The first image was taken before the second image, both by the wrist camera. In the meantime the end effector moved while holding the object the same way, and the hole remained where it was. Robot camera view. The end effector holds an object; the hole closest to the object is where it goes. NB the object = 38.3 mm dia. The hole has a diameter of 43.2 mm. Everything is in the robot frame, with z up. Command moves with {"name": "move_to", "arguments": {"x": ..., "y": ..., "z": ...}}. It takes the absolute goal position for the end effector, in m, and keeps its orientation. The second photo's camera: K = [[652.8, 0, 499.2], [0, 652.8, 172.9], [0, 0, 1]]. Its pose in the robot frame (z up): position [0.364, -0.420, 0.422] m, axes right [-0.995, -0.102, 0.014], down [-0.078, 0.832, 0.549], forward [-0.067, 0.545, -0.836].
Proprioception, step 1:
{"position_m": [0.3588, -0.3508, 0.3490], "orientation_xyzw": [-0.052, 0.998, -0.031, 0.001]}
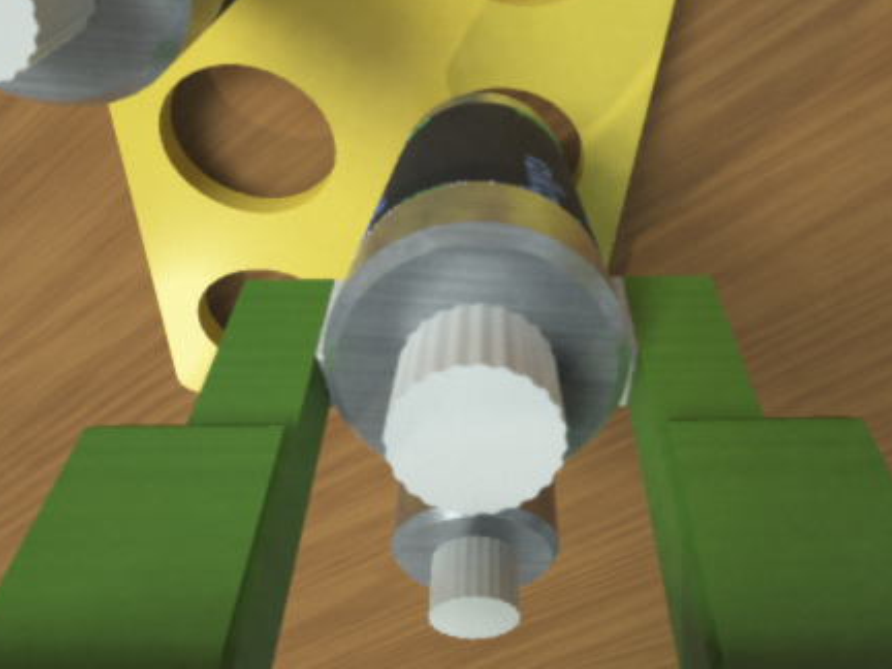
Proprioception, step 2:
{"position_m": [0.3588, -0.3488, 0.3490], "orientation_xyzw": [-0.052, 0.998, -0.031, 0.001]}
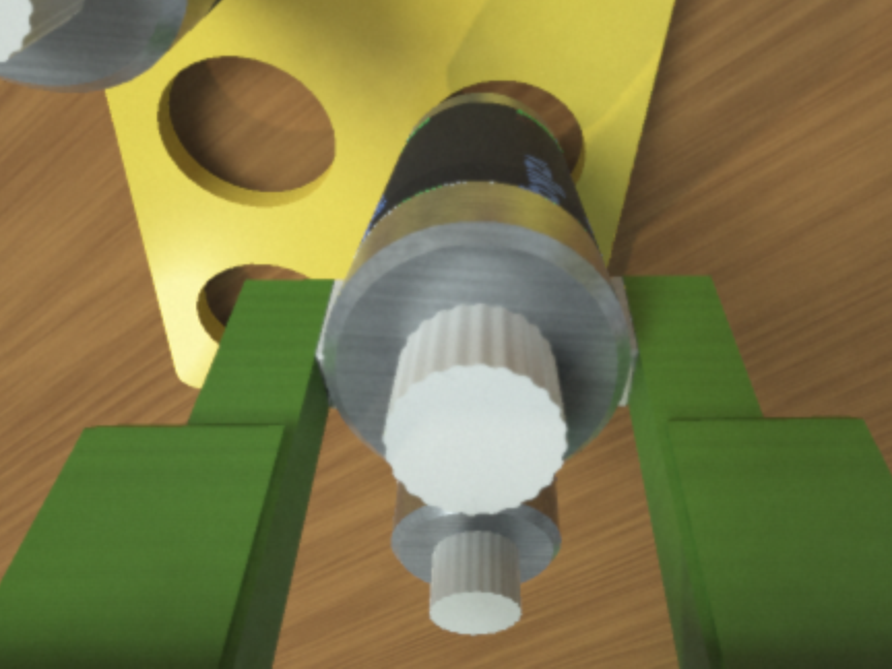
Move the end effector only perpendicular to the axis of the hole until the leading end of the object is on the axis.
{"name": "move_to", "arguments": {"x": 0.3538, "y": -0.3459, "z": 0.3490}}
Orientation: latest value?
[-0.052, 0.998, -0.031, 0.001]
